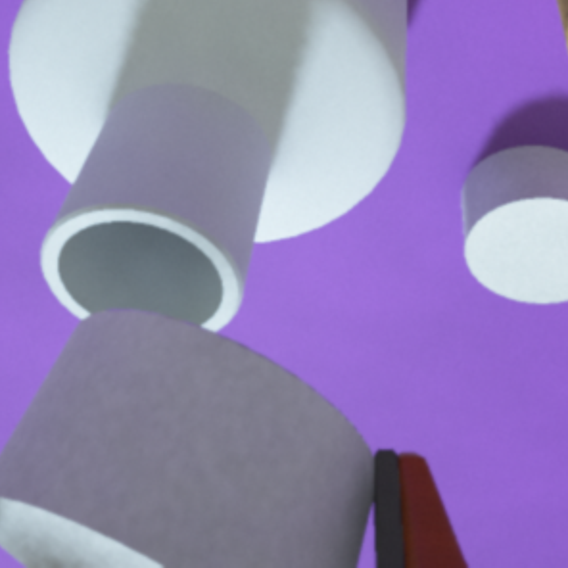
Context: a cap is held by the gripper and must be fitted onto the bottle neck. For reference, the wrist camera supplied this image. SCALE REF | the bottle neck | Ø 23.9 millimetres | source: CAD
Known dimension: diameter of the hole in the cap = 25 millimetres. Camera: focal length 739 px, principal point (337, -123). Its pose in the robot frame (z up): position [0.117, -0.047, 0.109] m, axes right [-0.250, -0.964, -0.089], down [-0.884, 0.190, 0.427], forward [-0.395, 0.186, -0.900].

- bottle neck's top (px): (140, 280)
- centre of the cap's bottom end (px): (220, 407)
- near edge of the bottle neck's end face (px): (156, 215)
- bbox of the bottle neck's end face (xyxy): [43, 209, 237, 343]
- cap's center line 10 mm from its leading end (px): (159, 555)
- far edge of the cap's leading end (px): (203, 457)
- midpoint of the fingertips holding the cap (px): (184, 474)
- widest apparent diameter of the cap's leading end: 337 px
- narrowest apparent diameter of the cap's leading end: 120 px
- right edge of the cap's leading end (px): (372, 487)
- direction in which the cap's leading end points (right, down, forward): [0.32, -0.52, 0.79]
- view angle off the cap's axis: 73 deg
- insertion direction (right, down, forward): [0.09, -0.43, 0.90]
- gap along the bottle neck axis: 18.8 mm
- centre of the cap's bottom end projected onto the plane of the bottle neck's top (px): (260, 219)
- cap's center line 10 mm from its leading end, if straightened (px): (187, 556)

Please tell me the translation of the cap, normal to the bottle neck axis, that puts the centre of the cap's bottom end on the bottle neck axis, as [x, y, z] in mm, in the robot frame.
[-7.5, 17.1, 0.0]

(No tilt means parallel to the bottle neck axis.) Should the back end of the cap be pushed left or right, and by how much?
Right, 11°

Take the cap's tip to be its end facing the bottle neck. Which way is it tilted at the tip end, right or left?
right

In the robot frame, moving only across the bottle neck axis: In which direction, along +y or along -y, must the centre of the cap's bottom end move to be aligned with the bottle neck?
+y

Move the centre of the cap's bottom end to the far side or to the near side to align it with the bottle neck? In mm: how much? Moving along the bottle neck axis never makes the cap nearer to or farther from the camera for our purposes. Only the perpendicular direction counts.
15.1 mm to the far side

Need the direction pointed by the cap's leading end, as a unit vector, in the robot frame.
[0.07, -0.26, -0.96]

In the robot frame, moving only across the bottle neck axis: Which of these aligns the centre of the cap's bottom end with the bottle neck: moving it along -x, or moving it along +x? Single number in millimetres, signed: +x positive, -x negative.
-7.5

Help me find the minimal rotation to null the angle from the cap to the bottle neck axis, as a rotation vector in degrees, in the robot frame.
[15, 4, 0]

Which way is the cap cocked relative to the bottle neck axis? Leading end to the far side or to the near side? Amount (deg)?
11 deg to the near side

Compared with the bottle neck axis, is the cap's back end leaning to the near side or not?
no
